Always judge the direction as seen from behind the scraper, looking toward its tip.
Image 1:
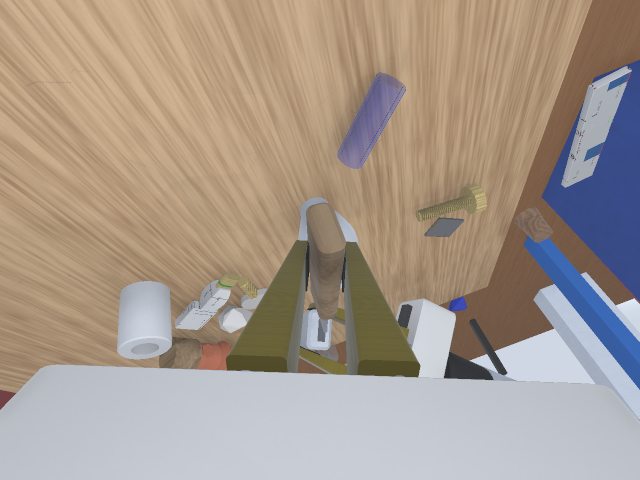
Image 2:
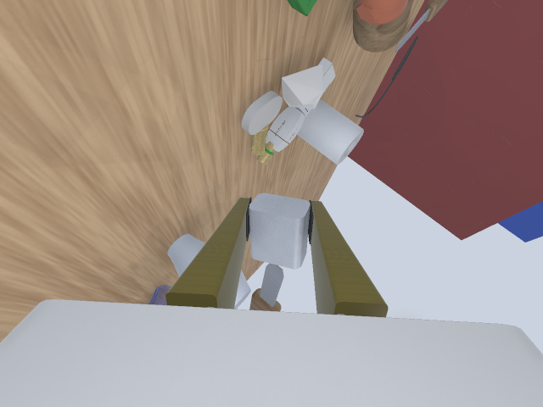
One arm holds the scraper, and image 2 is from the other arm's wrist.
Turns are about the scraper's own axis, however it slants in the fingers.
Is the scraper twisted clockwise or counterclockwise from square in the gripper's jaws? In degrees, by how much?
counterclockwise, 19 degrees
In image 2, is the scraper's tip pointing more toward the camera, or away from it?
toward
